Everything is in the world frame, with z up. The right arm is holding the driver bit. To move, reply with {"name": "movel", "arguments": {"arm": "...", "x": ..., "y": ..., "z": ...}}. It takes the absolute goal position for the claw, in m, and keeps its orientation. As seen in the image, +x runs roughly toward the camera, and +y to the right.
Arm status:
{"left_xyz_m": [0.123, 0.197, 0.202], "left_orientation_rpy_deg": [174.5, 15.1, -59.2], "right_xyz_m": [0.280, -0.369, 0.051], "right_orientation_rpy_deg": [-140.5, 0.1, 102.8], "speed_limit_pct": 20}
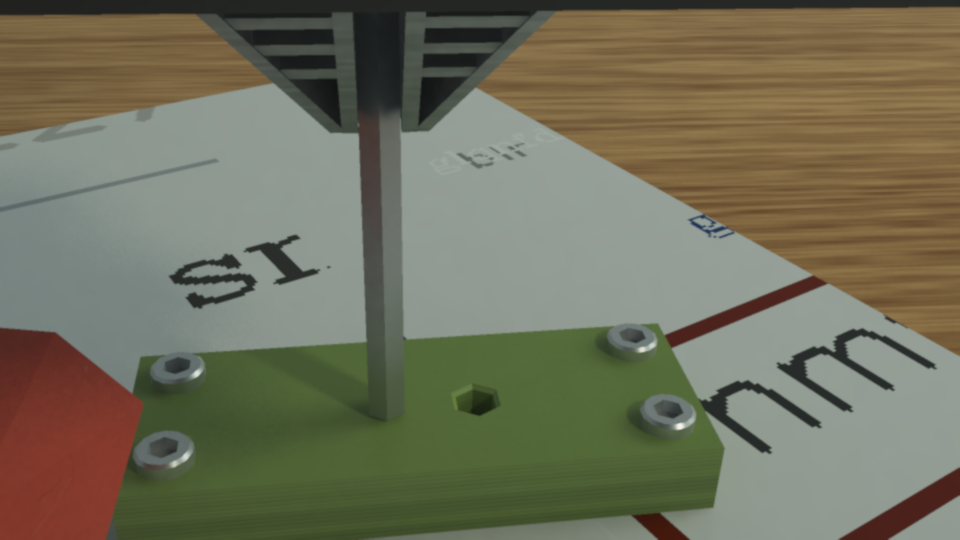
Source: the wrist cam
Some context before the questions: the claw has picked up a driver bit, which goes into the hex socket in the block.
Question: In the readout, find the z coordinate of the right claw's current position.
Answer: 0.051 m
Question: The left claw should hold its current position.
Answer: {"name": "movel", "arguments": {"arm": "left", "x": 0.123, "y": 0.197, "z": 0.202}}
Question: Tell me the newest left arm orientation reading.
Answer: [174.5, 15.1, -59.2]
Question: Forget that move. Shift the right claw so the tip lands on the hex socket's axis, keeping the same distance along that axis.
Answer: {"name": "movel", "arguments": {"arm": "right", "x": 0.276, "y": -0.358, "z": 0.051}}
